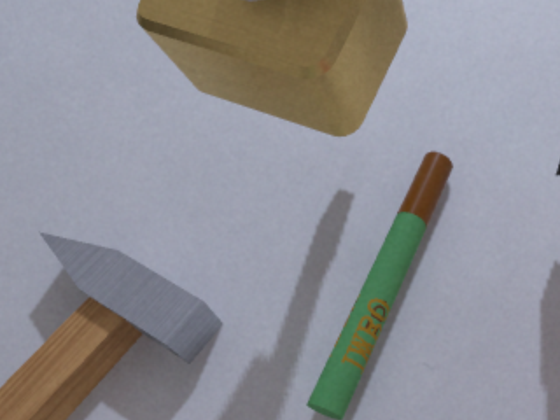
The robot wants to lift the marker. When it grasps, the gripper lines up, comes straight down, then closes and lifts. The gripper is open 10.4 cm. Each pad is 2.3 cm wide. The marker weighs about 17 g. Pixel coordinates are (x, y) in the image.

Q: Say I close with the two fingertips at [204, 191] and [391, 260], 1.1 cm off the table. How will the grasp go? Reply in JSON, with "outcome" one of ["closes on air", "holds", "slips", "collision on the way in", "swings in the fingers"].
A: {"outcome": "collision on the way in"}
